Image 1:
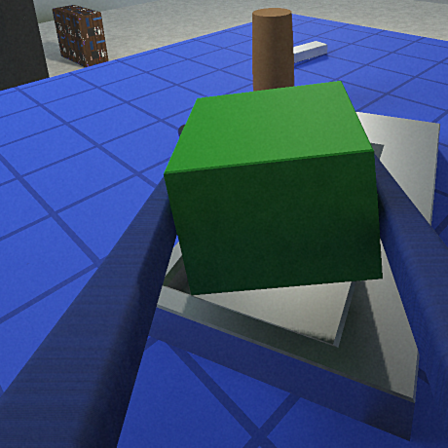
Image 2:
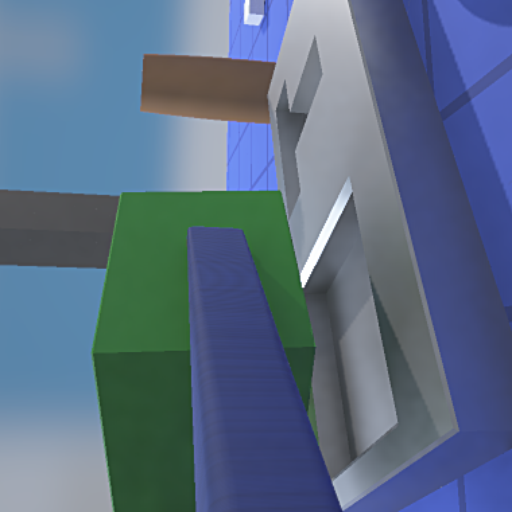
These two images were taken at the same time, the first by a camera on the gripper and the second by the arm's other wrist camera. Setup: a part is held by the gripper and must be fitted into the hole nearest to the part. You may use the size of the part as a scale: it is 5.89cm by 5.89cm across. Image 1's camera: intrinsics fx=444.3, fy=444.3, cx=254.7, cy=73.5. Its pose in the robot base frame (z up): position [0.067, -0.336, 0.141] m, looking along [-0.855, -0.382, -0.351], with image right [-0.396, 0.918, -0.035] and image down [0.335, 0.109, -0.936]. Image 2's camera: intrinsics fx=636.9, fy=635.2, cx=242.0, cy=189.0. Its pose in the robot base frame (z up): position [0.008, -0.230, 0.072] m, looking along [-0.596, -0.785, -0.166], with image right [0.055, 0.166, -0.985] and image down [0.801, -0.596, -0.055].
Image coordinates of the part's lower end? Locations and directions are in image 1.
(283, 227)
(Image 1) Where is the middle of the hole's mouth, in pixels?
(275, 247)
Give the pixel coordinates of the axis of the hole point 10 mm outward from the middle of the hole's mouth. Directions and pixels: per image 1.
(275, 226)
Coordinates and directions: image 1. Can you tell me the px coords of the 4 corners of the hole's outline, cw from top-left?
(238, 188), (368, 218), (333, 339), (166, 282)
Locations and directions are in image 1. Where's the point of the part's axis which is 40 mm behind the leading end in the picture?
(269, 129)
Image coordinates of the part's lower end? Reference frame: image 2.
(288, 345)
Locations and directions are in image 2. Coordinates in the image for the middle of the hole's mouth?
(332, 340)
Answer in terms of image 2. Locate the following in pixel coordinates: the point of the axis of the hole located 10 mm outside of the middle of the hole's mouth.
(296, 339)
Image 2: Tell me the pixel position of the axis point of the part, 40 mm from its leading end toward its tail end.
(133, 349)
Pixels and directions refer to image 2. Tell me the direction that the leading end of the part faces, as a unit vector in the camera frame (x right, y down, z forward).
[1.00, -0.01, 0.07]
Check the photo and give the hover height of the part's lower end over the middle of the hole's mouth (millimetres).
13.8 mm
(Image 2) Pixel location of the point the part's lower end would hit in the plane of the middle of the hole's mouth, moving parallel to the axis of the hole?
(338, 346)
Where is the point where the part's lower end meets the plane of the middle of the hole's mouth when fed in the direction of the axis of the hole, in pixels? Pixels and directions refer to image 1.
(283, 256)
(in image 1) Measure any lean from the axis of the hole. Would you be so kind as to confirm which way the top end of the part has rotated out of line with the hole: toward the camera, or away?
Away
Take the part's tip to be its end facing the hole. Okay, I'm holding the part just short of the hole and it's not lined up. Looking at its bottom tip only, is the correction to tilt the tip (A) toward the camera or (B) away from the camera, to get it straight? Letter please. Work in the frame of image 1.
B
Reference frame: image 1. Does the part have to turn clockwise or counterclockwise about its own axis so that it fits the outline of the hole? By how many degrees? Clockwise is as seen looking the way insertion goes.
clockwise, 22 degrees
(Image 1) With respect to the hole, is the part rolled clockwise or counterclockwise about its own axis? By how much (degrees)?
counterclockwise, 22 degrees
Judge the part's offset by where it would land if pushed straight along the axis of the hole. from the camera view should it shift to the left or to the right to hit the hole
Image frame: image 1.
to the left
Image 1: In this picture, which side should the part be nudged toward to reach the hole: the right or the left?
It should be nudged toward the left.
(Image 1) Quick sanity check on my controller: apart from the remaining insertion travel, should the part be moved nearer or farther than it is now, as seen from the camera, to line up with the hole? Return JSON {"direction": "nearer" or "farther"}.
{"direction": "farther"}
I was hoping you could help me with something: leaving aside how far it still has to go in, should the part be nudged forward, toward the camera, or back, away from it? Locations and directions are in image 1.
back
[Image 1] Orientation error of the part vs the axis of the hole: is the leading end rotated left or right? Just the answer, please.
right
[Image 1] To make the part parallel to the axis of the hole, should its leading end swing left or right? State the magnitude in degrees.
left, 6 degrees
